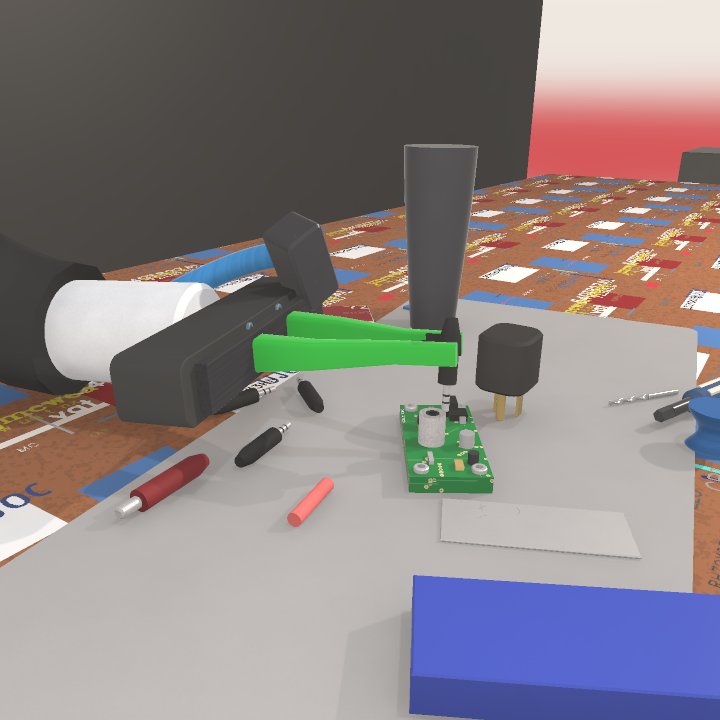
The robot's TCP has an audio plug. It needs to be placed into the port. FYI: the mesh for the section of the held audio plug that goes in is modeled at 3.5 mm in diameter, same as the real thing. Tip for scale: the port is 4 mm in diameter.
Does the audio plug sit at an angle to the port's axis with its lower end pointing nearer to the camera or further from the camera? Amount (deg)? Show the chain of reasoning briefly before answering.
If it were straight, the audio plug would be seen about 66° from end-on
It's seen about 72° from end-on
Its top leans 72 - 66 = 6° further from the camera, so its lower end points nearer to the camera
Answer: 6° nearer

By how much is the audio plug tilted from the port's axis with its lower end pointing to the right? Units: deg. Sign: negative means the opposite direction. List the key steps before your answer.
Lower end at [445, 411]
30 mm back along its center line: [449, 349]
If it were straight, that would be at [448, 351]
The difference has a component of 0.9 px to the right
At about 2.21 px/mm, that's 0.9 / 2.21 = 0.4 mm
Its top leans asin(0.4 / 30) = 1° that way, so its lower end points to the left
Answer: -1

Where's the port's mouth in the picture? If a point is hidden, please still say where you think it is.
[432, 413]

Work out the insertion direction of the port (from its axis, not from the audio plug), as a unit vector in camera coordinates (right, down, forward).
[-0.01, 0.94, 0.35]

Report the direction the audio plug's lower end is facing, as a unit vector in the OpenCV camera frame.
[-0.04, 0.97, 0.25]

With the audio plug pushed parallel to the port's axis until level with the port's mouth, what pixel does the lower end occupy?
[444, 414]
